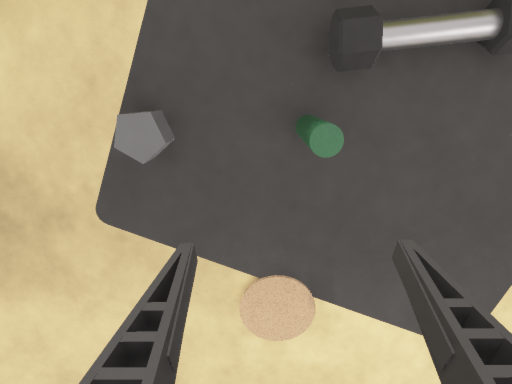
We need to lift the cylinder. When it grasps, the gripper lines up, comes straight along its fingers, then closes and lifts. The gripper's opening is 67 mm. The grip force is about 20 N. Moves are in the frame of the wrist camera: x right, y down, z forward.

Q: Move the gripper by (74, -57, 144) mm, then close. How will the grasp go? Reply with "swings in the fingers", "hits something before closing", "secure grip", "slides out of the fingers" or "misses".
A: hits something before closing
